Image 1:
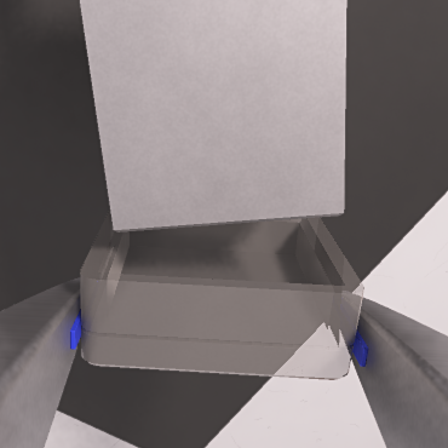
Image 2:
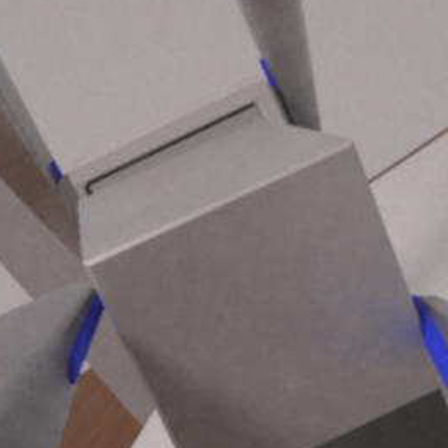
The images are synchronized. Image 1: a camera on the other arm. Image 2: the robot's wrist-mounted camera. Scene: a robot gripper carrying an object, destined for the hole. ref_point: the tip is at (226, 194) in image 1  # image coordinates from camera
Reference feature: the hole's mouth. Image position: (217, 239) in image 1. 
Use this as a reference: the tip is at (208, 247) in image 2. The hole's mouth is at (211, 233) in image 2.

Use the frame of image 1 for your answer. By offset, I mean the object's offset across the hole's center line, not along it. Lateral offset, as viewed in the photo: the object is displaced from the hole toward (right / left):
Right

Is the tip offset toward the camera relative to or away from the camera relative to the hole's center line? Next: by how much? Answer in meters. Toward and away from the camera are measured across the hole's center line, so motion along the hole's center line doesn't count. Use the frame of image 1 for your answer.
0.000 m

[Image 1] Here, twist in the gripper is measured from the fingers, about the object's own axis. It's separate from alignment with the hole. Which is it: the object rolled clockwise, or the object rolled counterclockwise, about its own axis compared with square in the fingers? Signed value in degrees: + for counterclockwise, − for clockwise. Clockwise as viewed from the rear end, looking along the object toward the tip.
26

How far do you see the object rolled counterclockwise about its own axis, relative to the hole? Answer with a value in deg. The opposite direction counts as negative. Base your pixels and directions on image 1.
-2

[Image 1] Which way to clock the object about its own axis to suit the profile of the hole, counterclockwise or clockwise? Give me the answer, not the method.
Counterclockwise

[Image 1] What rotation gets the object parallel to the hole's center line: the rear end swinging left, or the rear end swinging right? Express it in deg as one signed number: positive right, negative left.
8
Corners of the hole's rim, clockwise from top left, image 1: (130, 208), (300, 216), (335, 282), (107, 269)
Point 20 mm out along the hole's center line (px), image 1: (222, 169)
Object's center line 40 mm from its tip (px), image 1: (215, 38)
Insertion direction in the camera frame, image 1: [-0.03, 0.92, 0.40]
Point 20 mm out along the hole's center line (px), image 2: (213, 251)
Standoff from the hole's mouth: 0.013 m
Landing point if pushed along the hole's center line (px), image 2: (206, 236)
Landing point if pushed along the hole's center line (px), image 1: (222, 239)
